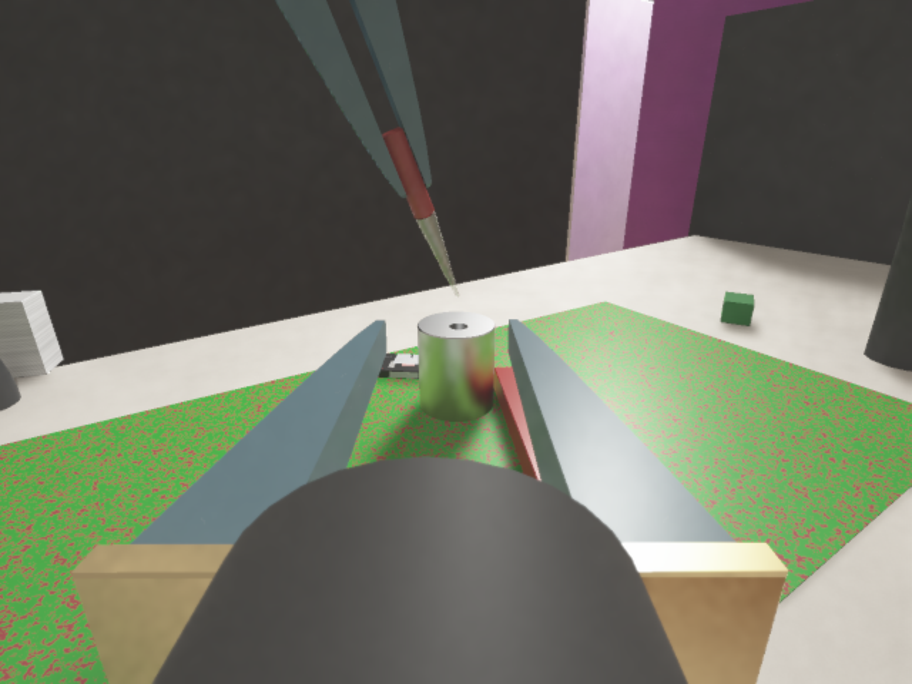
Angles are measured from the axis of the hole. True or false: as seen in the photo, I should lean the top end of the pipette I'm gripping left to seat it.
False

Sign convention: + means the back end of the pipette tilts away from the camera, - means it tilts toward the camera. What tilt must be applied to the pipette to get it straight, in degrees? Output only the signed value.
+9

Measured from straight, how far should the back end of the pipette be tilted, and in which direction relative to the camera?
9°, away from the camera

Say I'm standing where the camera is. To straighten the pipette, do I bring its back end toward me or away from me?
Away
